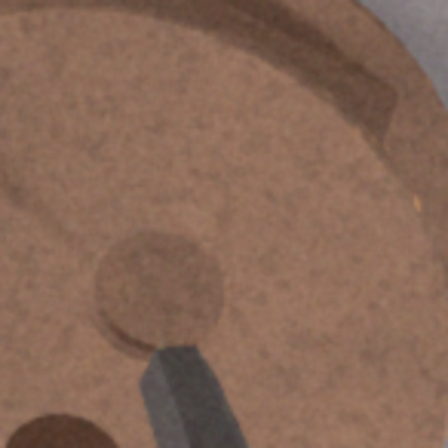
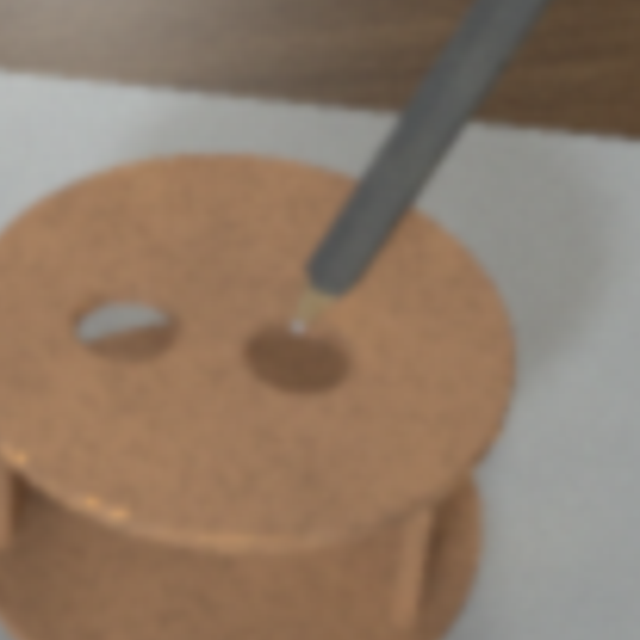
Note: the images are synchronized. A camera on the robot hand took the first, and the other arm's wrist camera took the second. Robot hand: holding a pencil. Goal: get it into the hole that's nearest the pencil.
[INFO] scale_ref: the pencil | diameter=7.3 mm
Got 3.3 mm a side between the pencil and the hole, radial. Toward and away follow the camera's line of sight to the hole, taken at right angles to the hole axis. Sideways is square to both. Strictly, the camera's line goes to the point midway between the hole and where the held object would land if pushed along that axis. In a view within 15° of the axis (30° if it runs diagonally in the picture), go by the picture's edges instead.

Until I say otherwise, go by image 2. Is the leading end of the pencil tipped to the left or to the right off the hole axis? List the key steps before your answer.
Leading end at [293, 331]
50 mm back along its center line: [436, 116]
If it were straight, that would be at [328, 32]
The difference has a component of 115.9 px to the right
At about 8.52 px/mm, that's 115.9 / 8.52 = 13.6 mm
Its rear end leans asin(13.6 / 50) = 16° that way, so its leading end points to the left
Final answer: left
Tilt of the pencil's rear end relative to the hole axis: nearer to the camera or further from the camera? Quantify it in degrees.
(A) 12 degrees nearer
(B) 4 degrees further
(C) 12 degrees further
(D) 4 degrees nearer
A
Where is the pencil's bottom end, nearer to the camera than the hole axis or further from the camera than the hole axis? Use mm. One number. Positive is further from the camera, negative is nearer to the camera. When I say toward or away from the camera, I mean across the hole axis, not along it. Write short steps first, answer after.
Image 2: leading end at [293, 331], hole at [300, 354]
Image 1: leading end at [163, 343], hole at [157, 296]
Let g be the gap along the axis, d the offset away from image 2's camera, and s the offset to the right in image 2
s ≈ -1.3 mm
In image 2 it looks 3.0 mm out along the axis: 0.72 g + 0.7 d = 3.0
In image 1 it looks 2.8 mm across the axis (right is positive): -1.0 d - 0.09 s = 2.8
Solving: g = 6.8 mm, d = -2.7 mm
Final answer: -2.7
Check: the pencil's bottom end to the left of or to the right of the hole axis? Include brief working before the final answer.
Leading end at [293, 331], hole at [300, 354]
Gap along the axis ≈ 6.8 mm
Pushed straight in, it lands at [289, 367]
Its miss has a component of 9.4 px to the left
Scale that way ≈ 7.46 px/mm
Offset = 9.4 / 7.46 = 1.3 mm
Final answer: left
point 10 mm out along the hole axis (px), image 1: [136, 335]
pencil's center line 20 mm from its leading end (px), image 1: [183, 395]
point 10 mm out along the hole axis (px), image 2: [307, 301]
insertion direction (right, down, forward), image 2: [-0.03, 0.76, 0.65]
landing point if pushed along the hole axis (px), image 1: [177, 316]
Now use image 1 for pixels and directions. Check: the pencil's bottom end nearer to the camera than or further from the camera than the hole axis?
further
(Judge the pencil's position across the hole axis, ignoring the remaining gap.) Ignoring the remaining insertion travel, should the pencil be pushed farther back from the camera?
No.
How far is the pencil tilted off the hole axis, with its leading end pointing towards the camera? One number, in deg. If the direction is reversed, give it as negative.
-17
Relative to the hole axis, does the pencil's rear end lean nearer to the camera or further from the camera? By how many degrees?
nearer, 17 degrees
